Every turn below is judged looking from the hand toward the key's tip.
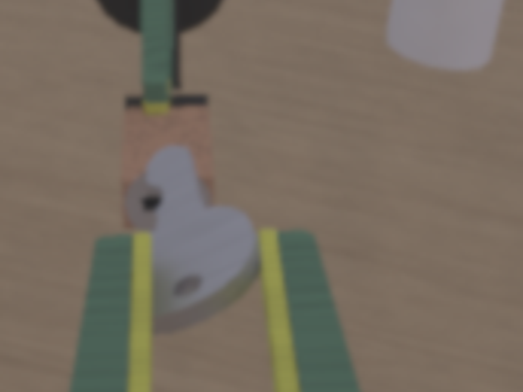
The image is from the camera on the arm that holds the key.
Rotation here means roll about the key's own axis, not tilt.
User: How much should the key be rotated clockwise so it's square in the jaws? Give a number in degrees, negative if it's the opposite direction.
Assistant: +23
